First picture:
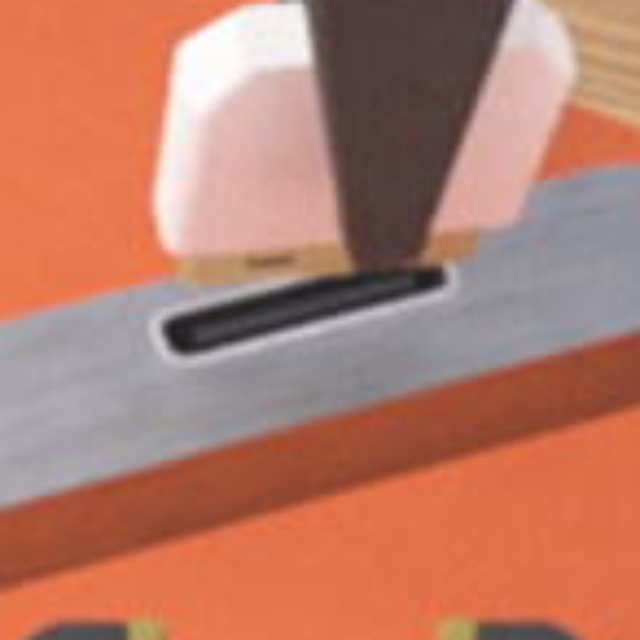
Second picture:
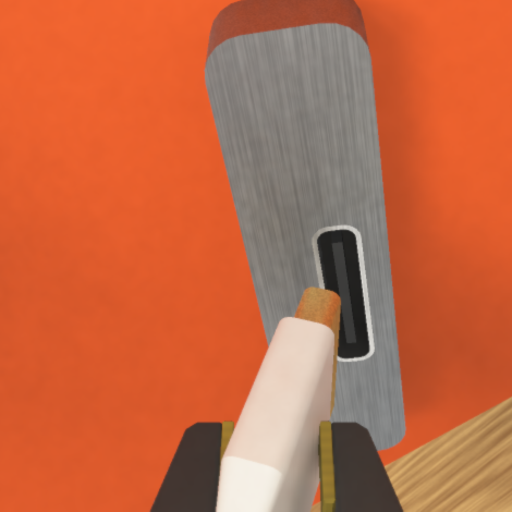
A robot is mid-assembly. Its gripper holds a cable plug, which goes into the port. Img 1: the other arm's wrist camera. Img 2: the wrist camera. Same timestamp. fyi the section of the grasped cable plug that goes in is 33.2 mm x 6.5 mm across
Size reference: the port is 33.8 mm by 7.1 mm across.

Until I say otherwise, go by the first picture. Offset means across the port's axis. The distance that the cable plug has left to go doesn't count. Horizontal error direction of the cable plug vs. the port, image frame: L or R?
R
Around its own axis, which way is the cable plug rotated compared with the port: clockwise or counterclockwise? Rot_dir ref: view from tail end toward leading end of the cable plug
clockwise
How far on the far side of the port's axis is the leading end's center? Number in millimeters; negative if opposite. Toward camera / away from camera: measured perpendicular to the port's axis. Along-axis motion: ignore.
-4.9
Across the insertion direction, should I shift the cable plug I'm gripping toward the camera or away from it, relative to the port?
I should shift it away from the camera.
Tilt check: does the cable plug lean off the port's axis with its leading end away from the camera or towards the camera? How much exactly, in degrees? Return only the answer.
away, 16°
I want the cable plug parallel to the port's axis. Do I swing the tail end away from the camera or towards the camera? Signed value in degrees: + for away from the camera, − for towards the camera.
16
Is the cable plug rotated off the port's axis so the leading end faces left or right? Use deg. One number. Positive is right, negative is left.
-7
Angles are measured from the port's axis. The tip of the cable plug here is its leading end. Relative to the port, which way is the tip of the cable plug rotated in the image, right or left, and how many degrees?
Left, 7 degrees
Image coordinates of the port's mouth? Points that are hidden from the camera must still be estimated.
(306, 303)
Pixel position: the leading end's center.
(326, 249)
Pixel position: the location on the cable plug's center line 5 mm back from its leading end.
(332, 226)
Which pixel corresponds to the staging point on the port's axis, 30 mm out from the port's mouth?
(308, 100)
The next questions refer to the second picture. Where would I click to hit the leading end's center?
(320, 351)
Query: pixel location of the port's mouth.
(345, 298)
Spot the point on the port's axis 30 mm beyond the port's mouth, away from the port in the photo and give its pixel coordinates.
(356, 423)
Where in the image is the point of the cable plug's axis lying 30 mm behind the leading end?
(269, 495)
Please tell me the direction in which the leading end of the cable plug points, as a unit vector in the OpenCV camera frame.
[0.30, -0.65, 0.69]
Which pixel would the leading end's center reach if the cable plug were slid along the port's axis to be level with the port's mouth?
(317, 302)
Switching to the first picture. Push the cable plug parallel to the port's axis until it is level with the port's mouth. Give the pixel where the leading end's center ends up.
(324, 334)
